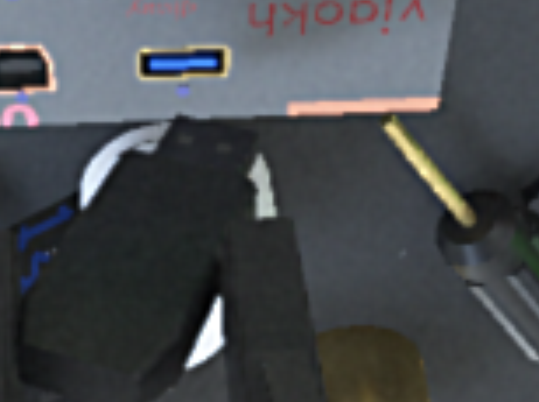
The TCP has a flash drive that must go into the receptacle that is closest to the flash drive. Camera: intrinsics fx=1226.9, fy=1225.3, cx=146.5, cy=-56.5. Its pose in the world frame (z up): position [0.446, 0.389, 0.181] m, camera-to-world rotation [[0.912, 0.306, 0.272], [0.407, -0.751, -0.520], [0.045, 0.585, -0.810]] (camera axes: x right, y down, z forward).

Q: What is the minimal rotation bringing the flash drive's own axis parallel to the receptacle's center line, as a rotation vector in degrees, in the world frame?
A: [-1, 25, 0]
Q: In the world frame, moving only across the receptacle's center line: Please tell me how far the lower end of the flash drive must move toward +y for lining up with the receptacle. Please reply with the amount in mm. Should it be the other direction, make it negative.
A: 0.2
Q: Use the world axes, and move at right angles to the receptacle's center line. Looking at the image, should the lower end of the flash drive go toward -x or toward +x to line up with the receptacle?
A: -x
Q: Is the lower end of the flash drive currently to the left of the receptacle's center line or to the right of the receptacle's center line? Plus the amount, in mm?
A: 3.6 mm right
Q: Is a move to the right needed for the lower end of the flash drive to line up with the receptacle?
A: no
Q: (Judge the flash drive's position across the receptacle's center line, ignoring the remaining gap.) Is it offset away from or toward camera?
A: Away
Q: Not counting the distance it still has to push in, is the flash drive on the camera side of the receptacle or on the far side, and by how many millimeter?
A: On the far side, 2.4 mm.
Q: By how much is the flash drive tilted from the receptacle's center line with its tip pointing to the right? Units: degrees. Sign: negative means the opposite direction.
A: 22
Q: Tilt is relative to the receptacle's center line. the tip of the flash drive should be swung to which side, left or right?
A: left
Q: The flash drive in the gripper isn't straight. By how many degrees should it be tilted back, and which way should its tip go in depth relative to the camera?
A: 13°, tip toward the camera
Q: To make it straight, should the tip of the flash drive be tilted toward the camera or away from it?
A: The tip should be tilted 13° toward the camera.
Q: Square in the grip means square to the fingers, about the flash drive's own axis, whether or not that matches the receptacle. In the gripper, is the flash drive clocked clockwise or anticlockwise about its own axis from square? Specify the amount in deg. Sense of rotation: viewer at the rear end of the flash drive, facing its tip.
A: 2° clockwise
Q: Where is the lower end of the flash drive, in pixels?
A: [217, 135]
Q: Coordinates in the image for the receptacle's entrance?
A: [183, 62]
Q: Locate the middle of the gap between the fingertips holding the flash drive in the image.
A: [122, 278]
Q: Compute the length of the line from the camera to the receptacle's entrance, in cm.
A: 17.9 cm
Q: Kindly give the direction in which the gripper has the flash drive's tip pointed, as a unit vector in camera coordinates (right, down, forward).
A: [0.36, -0.40, 0.84]
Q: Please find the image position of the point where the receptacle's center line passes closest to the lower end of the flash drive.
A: [189, 125]
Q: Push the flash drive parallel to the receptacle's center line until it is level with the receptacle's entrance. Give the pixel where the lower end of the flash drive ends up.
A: [209, 72]
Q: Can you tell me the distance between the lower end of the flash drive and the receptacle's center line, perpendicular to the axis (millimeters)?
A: 4.3
